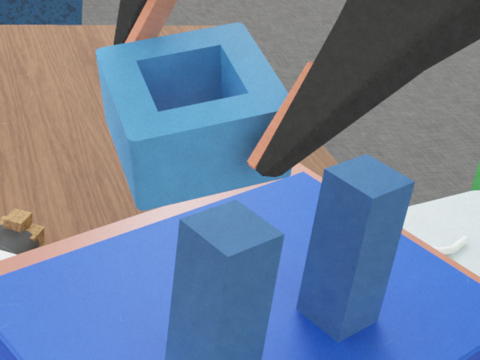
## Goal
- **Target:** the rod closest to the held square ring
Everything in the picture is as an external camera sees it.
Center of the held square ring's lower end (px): (194, 145)
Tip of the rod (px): (232, 226)
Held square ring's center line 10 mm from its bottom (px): (192, 109)
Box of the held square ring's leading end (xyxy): [104, 88, 293, 213]
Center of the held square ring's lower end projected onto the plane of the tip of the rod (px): (184, 237)
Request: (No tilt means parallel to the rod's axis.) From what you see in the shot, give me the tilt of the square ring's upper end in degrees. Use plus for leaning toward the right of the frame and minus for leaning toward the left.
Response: -7°
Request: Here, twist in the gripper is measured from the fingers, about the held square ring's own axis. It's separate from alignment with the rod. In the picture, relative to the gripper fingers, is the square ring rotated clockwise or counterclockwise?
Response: It's rotated clockwise.
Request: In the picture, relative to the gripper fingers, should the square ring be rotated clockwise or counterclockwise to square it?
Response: It should be rotated counterclockwise.
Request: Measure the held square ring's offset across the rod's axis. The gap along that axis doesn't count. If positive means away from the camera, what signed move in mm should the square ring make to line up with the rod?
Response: +7 mm
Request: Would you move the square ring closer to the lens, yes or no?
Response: No
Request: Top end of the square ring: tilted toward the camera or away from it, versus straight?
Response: Toward
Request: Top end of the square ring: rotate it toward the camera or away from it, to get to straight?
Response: Away
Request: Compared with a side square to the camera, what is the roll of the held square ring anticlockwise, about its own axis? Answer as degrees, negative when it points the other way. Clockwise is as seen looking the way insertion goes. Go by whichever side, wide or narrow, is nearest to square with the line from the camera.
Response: 14
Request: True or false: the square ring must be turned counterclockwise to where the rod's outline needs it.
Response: True
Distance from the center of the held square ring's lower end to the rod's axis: 13 mm
